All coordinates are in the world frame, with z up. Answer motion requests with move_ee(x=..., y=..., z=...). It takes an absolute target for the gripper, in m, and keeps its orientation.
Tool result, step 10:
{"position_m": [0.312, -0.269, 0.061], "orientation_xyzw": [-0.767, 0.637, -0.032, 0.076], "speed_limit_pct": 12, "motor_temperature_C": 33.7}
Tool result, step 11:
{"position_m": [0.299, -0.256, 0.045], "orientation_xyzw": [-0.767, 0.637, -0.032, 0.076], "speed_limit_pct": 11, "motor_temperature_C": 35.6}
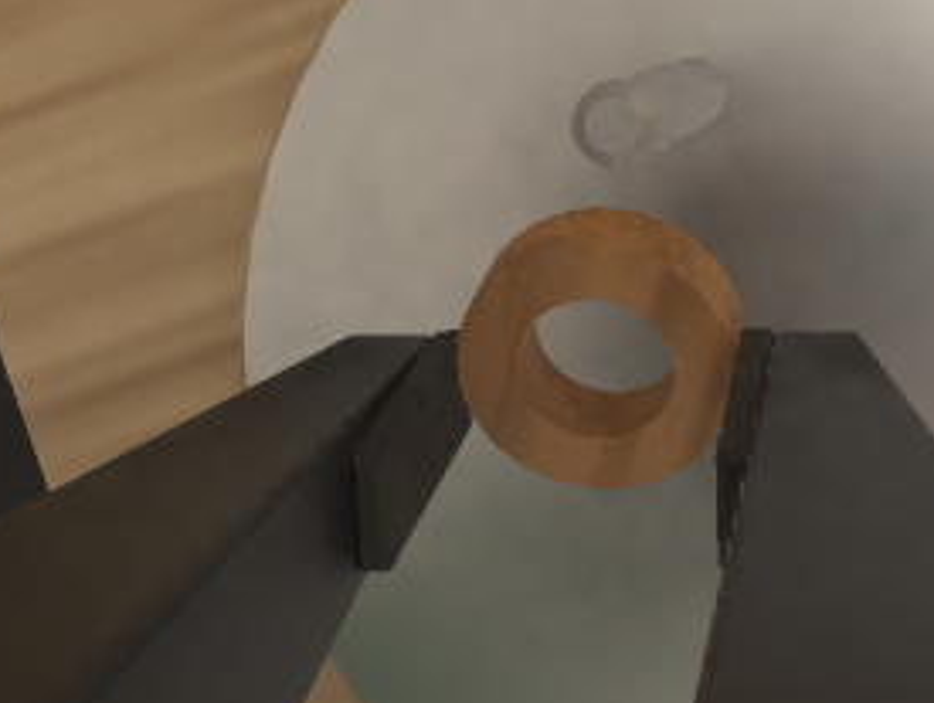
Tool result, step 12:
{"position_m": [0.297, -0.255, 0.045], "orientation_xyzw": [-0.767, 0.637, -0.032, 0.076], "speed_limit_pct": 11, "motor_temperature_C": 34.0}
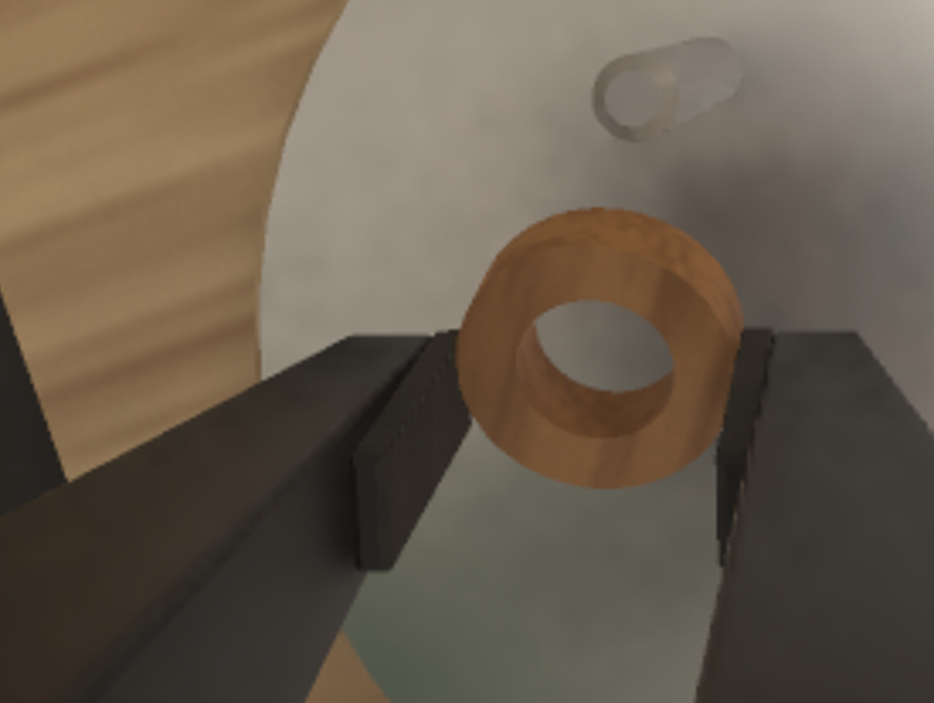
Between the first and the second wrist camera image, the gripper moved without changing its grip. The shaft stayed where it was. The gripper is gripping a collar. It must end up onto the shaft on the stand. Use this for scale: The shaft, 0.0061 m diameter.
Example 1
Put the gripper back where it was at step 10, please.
move_ee(x=0.312, y=-0.269, z=0.061)
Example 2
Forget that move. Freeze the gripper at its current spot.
move_ee(x=0.297, y=-0.255, z=0.045)
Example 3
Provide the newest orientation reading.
[-0.767, 0.637, -0.032, 0.076]
